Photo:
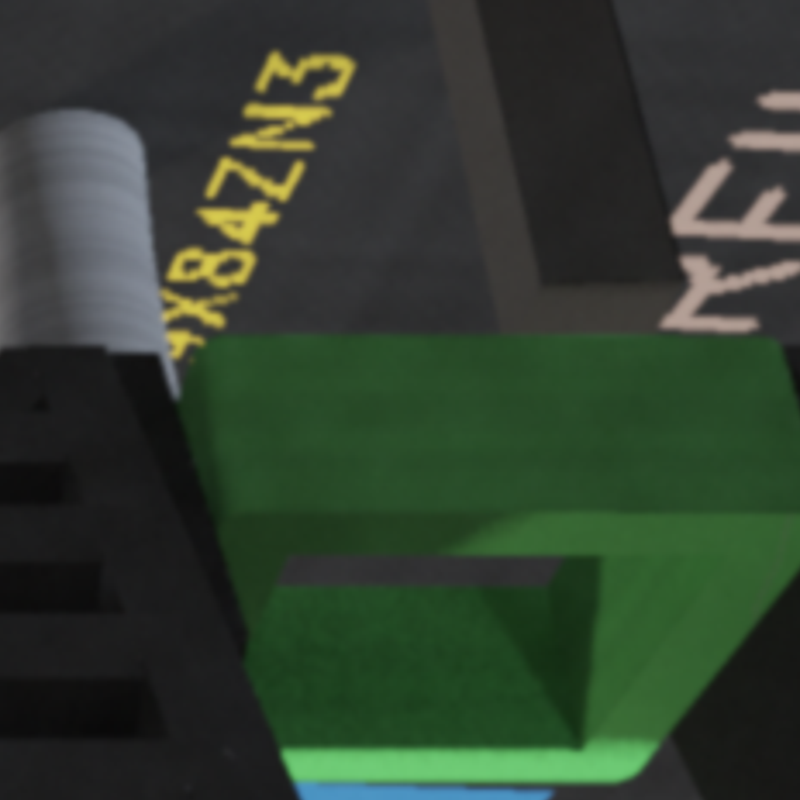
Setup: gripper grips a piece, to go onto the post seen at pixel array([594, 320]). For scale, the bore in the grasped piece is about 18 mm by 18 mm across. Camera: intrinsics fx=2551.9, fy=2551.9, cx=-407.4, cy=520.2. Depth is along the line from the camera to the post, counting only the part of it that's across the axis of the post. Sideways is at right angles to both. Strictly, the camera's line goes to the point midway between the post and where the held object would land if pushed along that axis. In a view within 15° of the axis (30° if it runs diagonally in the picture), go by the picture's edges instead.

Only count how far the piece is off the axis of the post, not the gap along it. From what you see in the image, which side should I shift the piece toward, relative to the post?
The right

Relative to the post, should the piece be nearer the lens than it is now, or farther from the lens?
Farther

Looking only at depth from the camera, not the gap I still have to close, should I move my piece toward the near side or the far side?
Toward the far side.

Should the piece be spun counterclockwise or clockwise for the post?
Counterclockwise

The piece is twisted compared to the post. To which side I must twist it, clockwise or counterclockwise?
Counterclockwise
